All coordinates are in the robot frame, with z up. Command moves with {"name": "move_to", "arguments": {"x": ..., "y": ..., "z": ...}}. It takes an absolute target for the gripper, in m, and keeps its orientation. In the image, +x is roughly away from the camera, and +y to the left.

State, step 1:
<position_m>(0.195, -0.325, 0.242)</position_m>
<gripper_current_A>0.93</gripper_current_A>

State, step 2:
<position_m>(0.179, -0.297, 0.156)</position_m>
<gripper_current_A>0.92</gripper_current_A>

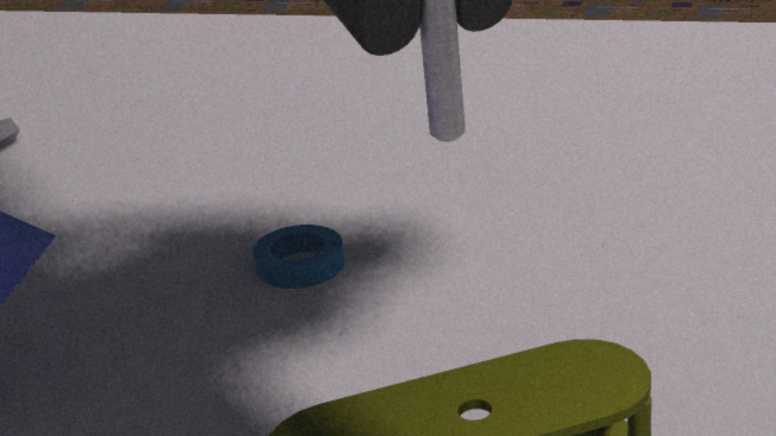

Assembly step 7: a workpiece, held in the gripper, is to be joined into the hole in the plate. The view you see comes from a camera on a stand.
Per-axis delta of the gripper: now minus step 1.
(-0.016, 0.028, -0.086)
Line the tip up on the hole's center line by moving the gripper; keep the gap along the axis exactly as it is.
{"name": "move_to", "arguments": {"x": 0.179, "y": -0.298, "z": 0.156}}
